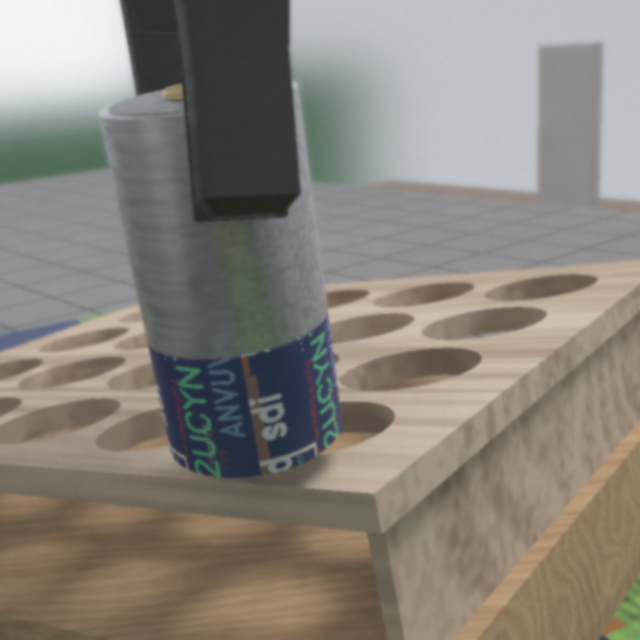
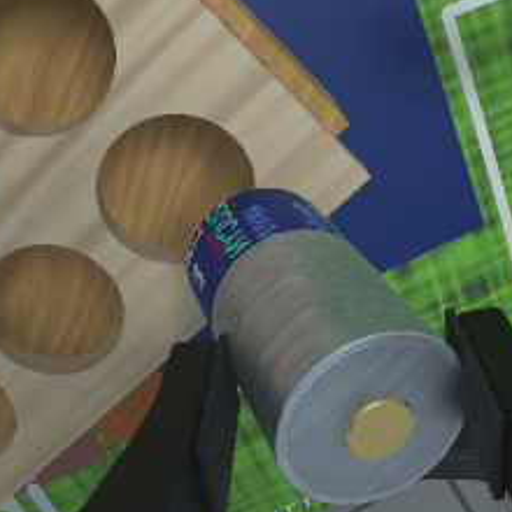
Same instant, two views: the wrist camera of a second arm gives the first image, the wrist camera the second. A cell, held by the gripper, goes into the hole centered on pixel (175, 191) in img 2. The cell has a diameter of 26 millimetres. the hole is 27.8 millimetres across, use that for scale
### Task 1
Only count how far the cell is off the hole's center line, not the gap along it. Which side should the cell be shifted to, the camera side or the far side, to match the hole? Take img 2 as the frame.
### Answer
The camera side, 11.6 mm.

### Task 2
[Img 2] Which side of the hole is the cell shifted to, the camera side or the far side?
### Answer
The far side, 11.6 mm.

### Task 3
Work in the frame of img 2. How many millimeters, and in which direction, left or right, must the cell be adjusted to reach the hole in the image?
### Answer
13.3 mm, left

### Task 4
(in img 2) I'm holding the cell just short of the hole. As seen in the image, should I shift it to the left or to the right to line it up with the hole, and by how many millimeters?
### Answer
To the left, 13.3 mm

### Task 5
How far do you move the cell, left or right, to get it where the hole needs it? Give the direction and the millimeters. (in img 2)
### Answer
13.3 mm left

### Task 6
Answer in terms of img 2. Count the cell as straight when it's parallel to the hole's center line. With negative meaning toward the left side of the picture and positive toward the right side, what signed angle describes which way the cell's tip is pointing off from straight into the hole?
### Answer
-11°

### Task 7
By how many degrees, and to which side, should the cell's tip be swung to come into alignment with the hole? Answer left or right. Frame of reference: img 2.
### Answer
11 degrees, right

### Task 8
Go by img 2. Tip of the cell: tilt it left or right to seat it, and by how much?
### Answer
Right by 11°
